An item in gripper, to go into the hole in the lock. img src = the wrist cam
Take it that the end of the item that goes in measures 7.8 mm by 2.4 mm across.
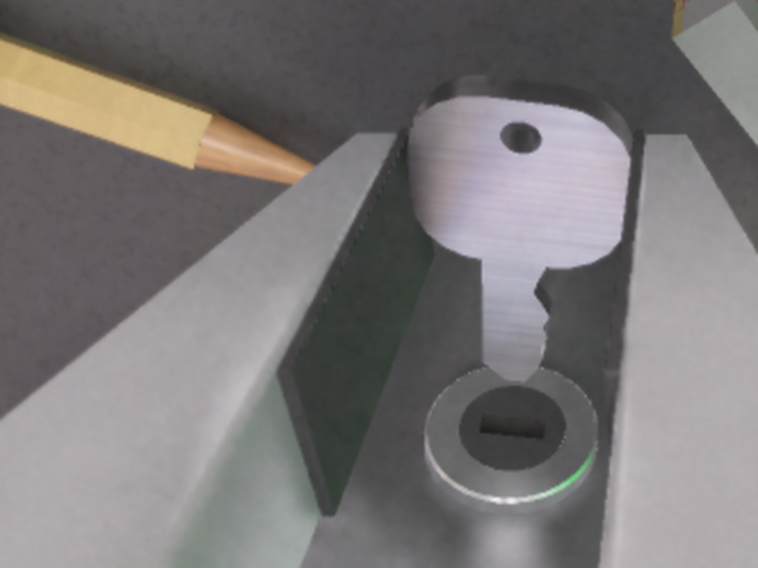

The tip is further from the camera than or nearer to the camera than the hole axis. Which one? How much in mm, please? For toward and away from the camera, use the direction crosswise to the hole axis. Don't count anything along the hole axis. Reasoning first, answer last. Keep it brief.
Tip at (516, 373), hole at (513, 427)
Gap along the axis ≈ 11.7 mm
Pushed straight in, it lands at (513, 431)
Its miss has a component of 4.6 px nearer to the camera
Scale that way ≈ 6.22 px/mm
Offset = 4.6 / 6.22 = 0.7 mm
Final answer: 0.7 mm nearer
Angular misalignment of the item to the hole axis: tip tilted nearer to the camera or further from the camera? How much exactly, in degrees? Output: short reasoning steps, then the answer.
Tip at (516, 373)
30 mm back along its center line: (521, 193)
If it were straight, that would be at (526, 184)
The difference has a component of 8.9 px nearer to the camera
At about 6.12 px/mm, that's 8.9 / 6.12 = 1.5 mm
Its back end leans asin(1.5 / 30) = 3° that way, so its tip points further from the camera
Final answer: 3° further
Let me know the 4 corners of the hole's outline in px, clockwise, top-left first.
(482, 414), (546, 421), (543, 439), (478, 432)
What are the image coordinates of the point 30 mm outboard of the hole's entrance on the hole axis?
(521, 261)
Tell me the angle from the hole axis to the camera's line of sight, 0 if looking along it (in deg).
37
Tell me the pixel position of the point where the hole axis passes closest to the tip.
(516, 368)
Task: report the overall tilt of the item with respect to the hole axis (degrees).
3
